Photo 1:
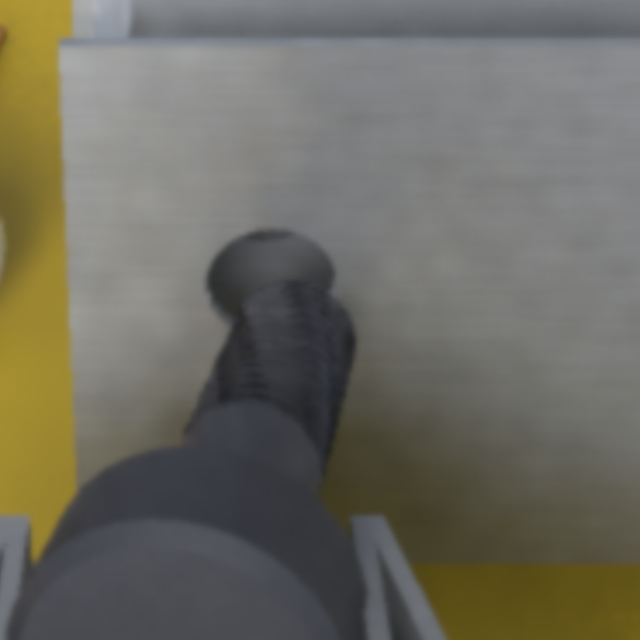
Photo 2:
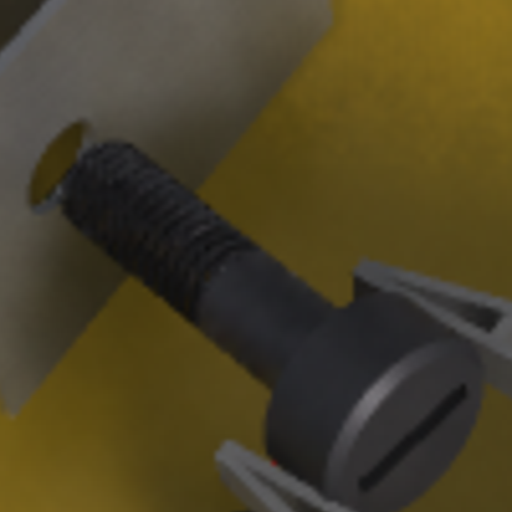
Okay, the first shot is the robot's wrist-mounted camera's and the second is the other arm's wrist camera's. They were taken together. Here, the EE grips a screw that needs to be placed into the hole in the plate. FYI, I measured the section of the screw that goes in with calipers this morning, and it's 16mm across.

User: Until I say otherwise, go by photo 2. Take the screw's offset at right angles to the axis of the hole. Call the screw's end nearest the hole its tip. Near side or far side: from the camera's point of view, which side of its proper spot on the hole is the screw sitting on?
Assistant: Far side
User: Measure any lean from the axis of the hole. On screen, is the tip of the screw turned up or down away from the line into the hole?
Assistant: up
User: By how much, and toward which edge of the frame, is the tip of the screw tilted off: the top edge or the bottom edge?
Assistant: 7° toward the top edge
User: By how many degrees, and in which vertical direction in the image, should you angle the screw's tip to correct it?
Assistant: 7° down
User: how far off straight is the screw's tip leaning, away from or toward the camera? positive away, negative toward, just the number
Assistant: +15°
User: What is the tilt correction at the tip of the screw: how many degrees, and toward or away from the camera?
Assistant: 15° toward the camera
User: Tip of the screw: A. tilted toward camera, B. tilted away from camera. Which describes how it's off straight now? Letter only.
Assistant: B
